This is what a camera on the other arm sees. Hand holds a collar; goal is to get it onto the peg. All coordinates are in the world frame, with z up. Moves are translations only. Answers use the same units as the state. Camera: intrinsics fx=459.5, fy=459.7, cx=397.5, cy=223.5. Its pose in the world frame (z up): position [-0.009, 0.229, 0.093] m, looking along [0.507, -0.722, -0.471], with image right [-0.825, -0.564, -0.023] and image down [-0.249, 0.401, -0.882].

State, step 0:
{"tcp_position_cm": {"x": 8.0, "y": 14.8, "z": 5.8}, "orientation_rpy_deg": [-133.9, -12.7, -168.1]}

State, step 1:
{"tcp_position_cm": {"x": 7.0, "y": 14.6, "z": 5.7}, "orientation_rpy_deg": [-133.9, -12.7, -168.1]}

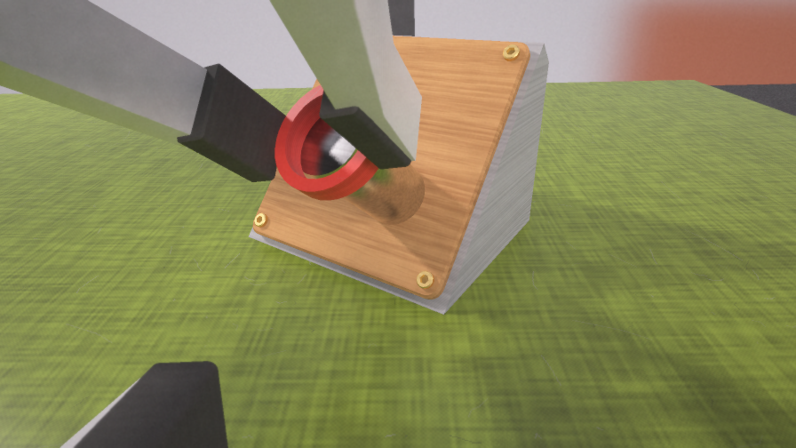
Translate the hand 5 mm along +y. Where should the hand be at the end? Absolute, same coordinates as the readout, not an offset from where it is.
{"x": 7.0, "y": 15.1, "z": 5.7}
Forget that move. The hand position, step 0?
{"x": 8.0, "y": 14.8, "z": 5.8}
